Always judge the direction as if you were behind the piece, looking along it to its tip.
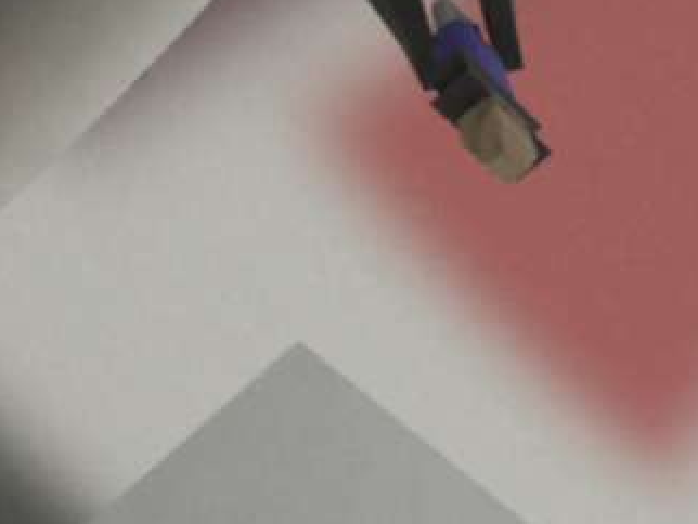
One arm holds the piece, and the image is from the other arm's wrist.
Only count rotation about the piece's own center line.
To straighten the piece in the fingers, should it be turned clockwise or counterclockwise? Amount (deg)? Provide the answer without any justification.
30 deg counterclockwise
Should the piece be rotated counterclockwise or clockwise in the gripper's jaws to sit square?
Counterclockwise
